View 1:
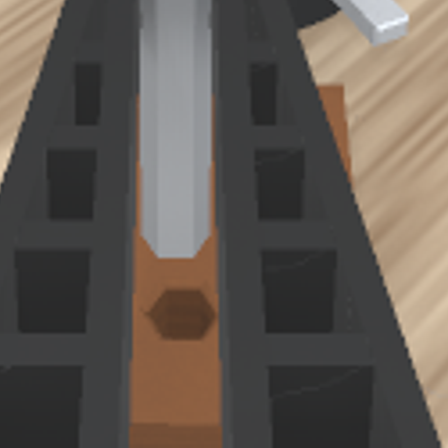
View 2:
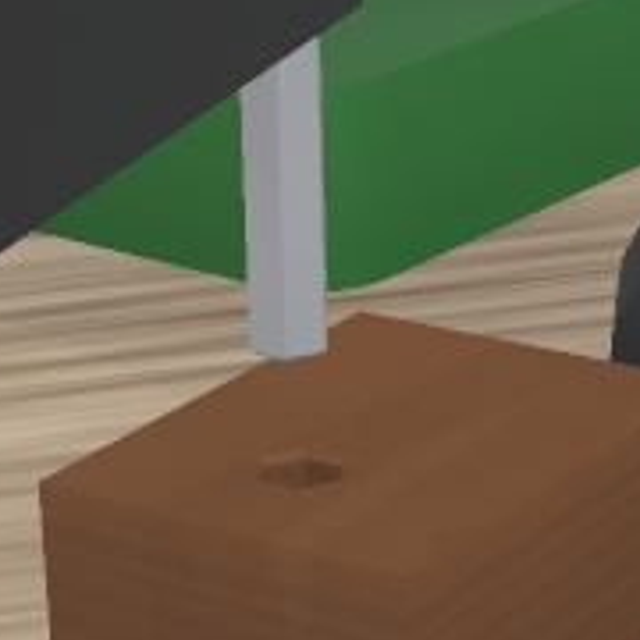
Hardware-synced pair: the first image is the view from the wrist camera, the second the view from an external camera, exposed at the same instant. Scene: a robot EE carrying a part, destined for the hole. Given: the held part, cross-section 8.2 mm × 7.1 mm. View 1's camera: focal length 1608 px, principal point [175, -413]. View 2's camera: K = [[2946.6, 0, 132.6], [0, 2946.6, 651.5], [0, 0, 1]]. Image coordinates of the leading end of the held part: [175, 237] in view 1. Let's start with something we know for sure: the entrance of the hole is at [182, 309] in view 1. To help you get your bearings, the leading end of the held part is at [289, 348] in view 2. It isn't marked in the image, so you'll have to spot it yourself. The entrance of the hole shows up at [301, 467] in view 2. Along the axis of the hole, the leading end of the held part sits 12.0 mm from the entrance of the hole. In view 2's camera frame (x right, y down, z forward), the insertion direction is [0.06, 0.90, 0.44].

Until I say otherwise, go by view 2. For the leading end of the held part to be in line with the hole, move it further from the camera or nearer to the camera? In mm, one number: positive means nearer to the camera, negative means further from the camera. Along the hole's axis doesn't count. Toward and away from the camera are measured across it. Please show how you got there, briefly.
View 2: bottom at [289, 348], hole at [301, 467]
View 1: bottom at [175, 237], hole at [182, 309]
Let g be the gap along the axis, d the offset away from view 2's camera, and s the offset to the right in view 2
s ≈ -0.7 mm
In view 2 it looks 11.3 mm out along the axis: 0.92 g + 0.39 d = 11.3
In view 1 it looks -0.9 mm across the axis (right is positive): -0.58 d + 0.82 s = -0.9
Solving: g = 12.0 mm, d = 0.6 mm
Answer: 0.6
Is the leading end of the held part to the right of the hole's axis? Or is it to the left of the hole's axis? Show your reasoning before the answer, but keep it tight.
Bottom at [289, 348], hole at [301, 467]
Gap along the axis ≈ 12.0 mm
Pushed straight in, it lands at [293, 465]
Its miss has a component of 7.4 px to the left
Scale that way ≈ 10.4 px/mm
Offset = 7.4 / 10.4 = 0.7 mm
Answer: Left
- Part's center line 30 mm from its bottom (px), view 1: [175, 40]
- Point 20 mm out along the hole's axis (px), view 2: [294, 269]
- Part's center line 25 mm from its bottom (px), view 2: [281, 88]
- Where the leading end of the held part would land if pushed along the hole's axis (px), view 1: [175, 308]
